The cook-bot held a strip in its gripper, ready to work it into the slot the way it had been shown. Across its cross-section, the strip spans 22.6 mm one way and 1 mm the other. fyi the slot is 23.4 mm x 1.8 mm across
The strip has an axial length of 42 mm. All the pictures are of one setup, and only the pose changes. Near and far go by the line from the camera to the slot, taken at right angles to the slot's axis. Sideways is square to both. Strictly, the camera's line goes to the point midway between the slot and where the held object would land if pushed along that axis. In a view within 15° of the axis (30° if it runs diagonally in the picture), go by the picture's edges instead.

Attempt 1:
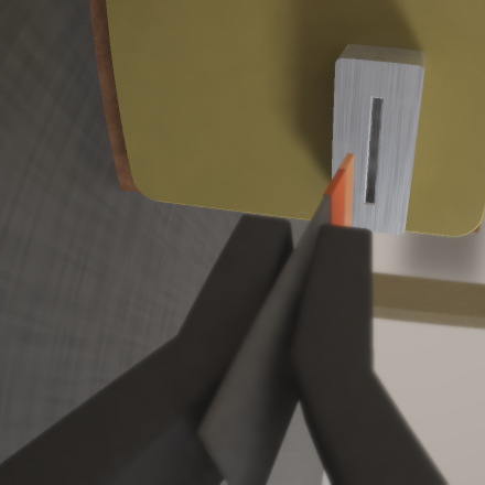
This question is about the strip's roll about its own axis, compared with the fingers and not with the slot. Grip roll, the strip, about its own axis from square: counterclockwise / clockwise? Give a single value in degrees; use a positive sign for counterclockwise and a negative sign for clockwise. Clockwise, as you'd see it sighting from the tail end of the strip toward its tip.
0
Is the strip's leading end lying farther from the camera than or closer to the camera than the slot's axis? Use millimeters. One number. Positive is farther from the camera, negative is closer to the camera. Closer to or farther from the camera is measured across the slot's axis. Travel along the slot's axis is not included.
-2.2
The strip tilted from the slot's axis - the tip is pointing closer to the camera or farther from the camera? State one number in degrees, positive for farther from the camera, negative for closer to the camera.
-5
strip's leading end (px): (348, 219)
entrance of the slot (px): (372, 153)
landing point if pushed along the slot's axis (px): (369, 142)
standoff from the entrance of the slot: 26.3 mm

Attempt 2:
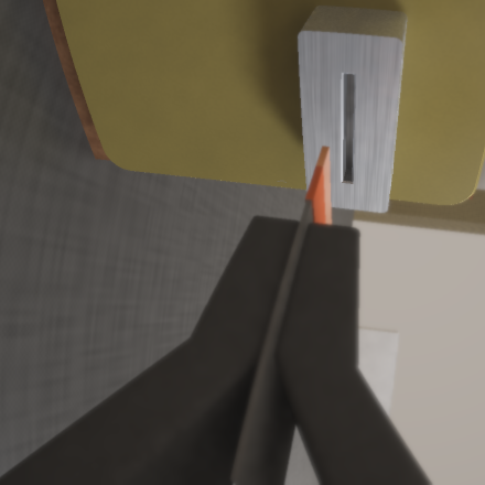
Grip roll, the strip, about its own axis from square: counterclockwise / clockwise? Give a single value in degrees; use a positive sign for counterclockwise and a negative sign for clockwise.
0
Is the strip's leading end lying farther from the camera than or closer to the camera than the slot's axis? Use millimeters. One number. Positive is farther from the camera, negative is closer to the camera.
0.0
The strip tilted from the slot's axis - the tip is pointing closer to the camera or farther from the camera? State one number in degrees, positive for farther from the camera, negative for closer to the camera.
0
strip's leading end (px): (327, 207)
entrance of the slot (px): (347, 132)
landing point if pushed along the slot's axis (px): (347, 132)
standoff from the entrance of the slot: 18.4 mm

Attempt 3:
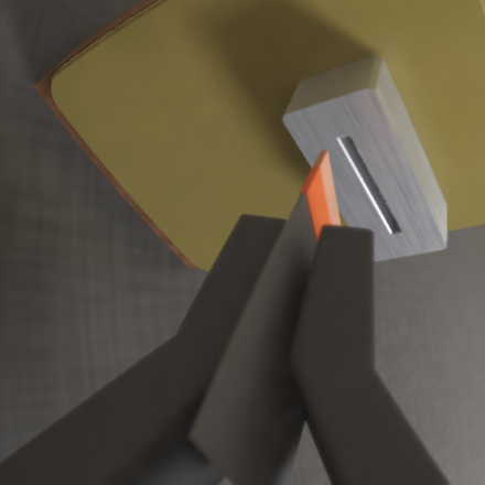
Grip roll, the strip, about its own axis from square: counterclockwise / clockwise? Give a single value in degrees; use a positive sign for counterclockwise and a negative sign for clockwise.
9
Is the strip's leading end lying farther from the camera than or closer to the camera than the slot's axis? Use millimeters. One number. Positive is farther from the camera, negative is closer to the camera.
-5.1
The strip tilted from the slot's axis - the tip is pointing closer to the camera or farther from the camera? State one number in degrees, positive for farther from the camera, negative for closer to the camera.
7
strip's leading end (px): (336, 216)
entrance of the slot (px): (372, 188)
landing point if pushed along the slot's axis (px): (349, 161)
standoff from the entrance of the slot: 12.7 mm

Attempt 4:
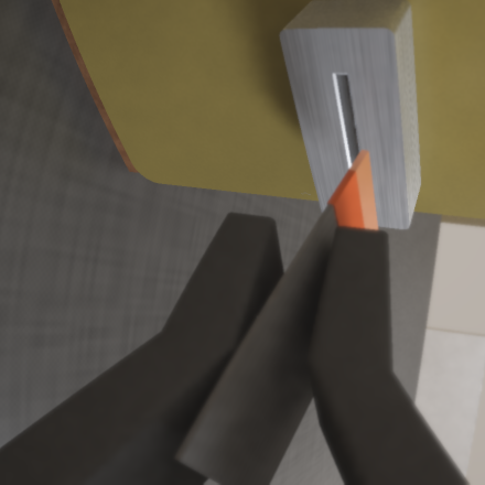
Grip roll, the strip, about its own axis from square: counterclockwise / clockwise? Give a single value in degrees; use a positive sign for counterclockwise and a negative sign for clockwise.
8
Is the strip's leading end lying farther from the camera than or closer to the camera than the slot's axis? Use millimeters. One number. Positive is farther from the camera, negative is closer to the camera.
2.2
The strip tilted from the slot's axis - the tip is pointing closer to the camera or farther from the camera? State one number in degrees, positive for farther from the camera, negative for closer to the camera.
-4
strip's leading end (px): (373, 211)
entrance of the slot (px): (351, 141)
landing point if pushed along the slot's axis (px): (388, 167)
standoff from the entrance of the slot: 9.7 mm

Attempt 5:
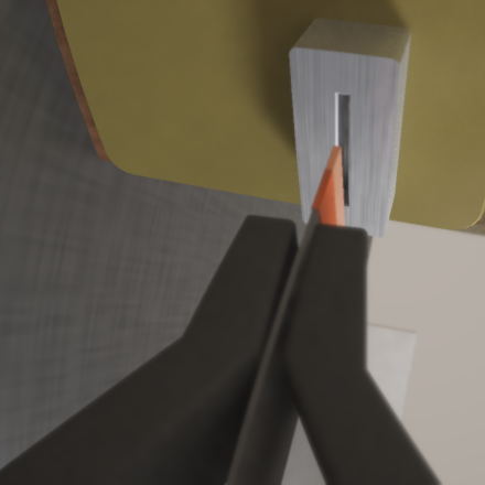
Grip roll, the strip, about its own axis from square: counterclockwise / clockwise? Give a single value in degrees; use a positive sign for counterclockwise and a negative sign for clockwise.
1
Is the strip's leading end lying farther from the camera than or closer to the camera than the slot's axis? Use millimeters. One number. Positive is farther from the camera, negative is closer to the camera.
-2.6
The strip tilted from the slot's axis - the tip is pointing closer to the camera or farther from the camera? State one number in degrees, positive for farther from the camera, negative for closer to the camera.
-7
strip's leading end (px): (340, 201)
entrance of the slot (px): (342, 155)
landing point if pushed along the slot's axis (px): (359, 148)
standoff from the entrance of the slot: 12.4 mm

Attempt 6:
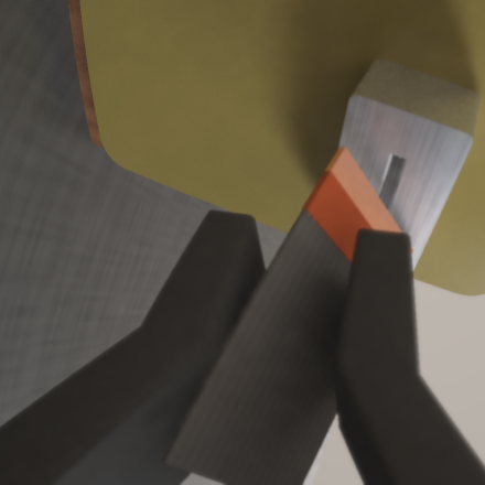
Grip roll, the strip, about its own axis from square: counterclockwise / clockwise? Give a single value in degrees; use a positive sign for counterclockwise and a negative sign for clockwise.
29
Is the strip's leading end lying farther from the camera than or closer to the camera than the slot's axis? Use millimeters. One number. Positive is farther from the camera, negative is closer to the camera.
-4.4
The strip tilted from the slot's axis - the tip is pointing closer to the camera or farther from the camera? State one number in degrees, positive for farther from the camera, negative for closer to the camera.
-16
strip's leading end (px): (380, 204)
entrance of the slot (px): (379, 215)
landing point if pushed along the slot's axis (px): (384, 194)
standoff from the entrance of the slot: 2.0 mm

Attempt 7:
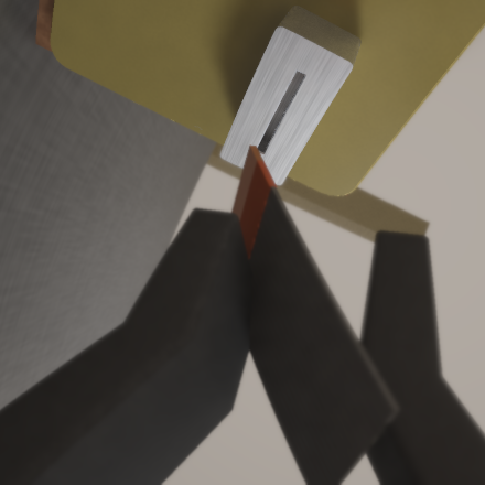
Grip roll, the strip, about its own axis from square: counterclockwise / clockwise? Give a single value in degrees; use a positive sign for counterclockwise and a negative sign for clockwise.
-21
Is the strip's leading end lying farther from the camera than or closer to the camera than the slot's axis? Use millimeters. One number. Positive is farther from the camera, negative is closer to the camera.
-6.0
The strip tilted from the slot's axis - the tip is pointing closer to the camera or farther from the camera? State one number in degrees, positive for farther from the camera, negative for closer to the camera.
20
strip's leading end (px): (234, 210)
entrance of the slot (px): (278, 115)
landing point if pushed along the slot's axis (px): (289, 94)
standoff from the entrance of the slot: 32.8 mm

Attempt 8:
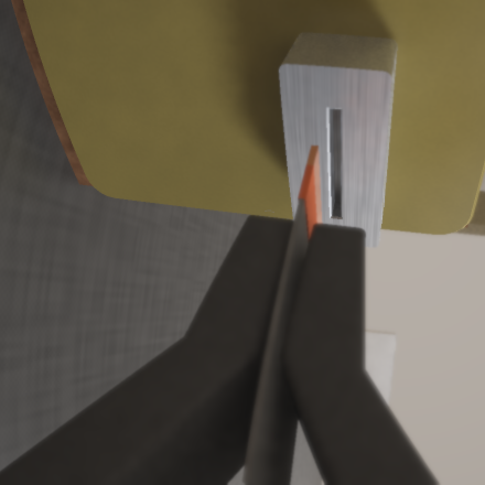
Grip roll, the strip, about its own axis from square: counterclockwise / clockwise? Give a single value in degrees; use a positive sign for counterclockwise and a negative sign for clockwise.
0
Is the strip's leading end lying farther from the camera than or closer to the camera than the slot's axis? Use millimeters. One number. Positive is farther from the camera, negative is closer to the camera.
-1.5
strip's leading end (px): (318, 206)
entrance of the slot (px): (335, 169)
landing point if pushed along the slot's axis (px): (330, 160)
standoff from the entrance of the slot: 10.6 mm
